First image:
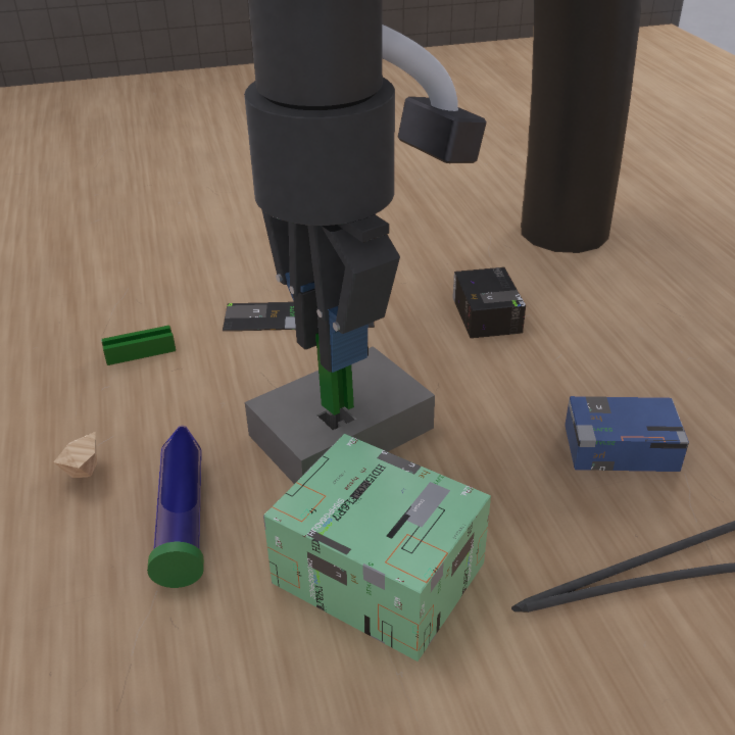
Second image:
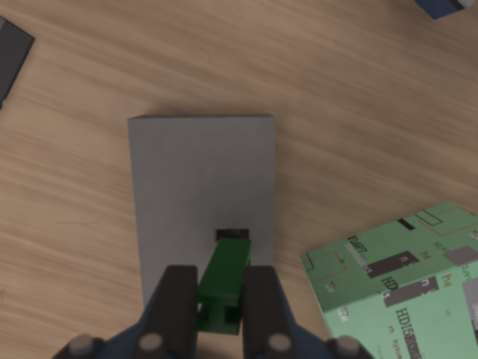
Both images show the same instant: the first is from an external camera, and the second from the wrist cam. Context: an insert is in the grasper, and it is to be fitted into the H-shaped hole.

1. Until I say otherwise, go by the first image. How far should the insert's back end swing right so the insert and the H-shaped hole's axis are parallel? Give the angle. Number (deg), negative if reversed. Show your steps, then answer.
Tip at [337, 407]
20 mm back along its center line: [335, 377]
If it were straight, that would be at [336, 380]
The difference has a component of 0.8 px left
At about 1.75 px/mm, that's 0.8 / 1.75 = 0.5 mm
Its back end leans asin(0.5 / 20) = 1° that way, so its tip points right
Answer: 1

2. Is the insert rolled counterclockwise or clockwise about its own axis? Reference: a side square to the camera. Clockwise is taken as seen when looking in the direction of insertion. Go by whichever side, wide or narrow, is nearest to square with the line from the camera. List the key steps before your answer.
Across its tip, its midline runs from [328, 410] to [346, 403]
Square to the camera, that would run from [326, 408] to [348, 406]
So it's rolled about 31° counterclockwise
Answer: counterclockwise

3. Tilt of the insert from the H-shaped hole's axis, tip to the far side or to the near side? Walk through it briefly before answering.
If it were straight, the insert would be seen about 50° from end-on
It's seen about 59° from end-on
Its back end leans 59 - 50 = 9° to the far side, so its tip points to the near side
Answer: near side

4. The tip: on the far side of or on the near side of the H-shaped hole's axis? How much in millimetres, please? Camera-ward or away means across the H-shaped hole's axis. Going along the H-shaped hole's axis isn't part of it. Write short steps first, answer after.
The first image: tip at [337, 407], H-shaped hole at [336, 416]
The second image: tip at [235, 252], H-shaped hole at [232, 245]
Let g be the gap along the axis, d the offset away from the first image's camera, and s the offset to the right in the first image
s ≈ 1.0 mm
In the first image it looks 5.6 mm out along the axis: 0.76 g + 0.65 d = 5.6
In the second image it looks 3.4 mm out along the axis: 0.43 g - 0.49 d - 0.76 s = 3.4
Solving: g = 8.4 mm, d = -1.2 mm
Answer: near side, 1.2 mm

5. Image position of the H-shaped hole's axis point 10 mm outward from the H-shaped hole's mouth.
[335, 403]

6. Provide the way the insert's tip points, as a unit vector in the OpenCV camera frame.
[0.04, 0.88, 0.48]

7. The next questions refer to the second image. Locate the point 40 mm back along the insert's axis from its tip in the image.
[221, 300]

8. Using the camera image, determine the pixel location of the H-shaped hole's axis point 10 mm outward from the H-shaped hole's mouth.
[232, 254]

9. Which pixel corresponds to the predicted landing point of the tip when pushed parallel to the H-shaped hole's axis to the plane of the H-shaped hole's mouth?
[235, 244]

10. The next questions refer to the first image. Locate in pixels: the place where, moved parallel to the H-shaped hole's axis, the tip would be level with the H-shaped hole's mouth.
[338, 418]

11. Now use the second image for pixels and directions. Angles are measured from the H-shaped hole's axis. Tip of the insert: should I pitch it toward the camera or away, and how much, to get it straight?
Toward, 4°

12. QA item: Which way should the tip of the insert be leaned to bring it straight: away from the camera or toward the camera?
The tip should be leaned 4° toward the camera.
